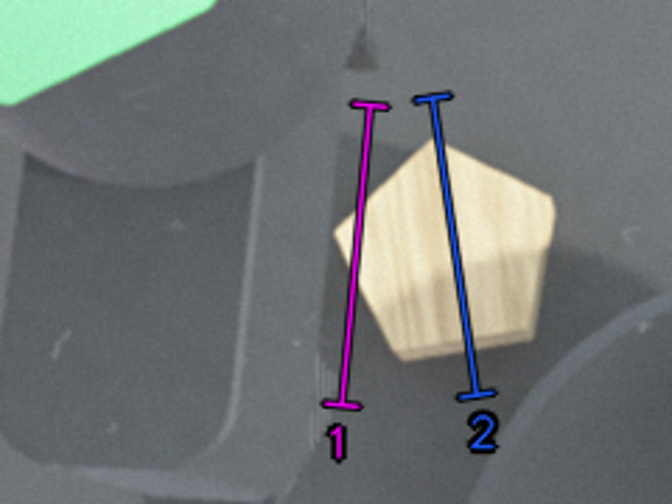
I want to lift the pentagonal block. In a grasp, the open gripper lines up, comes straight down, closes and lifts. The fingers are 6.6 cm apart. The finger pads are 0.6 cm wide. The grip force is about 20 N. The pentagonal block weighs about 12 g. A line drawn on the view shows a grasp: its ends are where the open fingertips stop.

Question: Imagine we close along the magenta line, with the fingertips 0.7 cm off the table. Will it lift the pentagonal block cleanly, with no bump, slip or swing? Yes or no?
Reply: No
